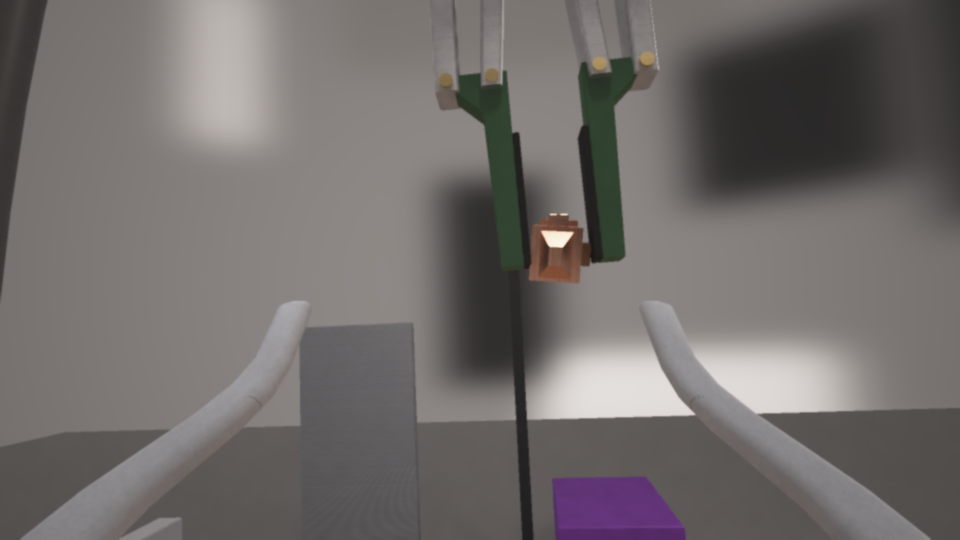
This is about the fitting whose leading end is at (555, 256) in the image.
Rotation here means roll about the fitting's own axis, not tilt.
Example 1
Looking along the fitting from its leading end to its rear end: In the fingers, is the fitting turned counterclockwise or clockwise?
Clockwise

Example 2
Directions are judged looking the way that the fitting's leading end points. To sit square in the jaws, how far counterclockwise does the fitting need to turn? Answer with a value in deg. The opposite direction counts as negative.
-8

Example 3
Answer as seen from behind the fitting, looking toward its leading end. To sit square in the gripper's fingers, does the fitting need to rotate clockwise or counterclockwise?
Clockwise

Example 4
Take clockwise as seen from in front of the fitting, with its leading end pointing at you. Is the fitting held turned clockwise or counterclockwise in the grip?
Clockwise
